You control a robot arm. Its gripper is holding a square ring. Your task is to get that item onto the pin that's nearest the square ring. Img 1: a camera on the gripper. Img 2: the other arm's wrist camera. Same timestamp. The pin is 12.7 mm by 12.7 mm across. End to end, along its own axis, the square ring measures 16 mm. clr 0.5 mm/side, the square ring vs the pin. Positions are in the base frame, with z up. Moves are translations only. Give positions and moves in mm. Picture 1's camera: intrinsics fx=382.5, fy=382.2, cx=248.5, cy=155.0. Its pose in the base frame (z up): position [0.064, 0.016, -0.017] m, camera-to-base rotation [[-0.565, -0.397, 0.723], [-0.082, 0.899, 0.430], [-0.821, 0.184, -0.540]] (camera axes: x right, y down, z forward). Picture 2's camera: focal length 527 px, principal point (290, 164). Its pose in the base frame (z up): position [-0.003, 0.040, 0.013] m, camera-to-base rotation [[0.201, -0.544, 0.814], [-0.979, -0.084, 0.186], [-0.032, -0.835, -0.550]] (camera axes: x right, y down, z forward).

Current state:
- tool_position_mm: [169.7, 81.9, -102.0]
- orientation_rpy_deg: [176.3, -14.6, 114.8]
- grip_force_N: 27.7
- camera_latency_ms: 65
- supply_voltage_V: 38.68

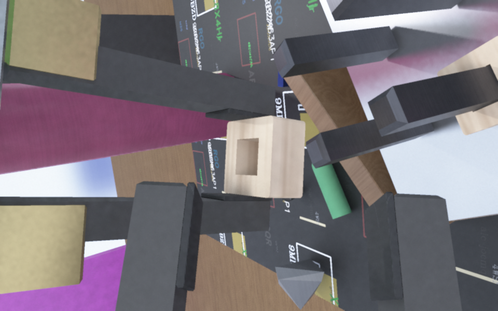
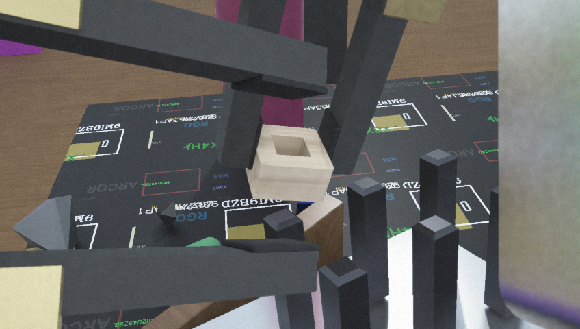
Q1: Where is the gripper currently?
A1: [169.7, 81.9, -102.0]
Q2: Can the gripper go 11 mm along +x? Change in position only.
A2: [11.0, 0.0, 0.0]
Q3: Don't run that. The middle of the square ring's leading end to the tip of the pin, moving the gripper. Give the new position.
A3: [169.7, 82.5, -121.3]
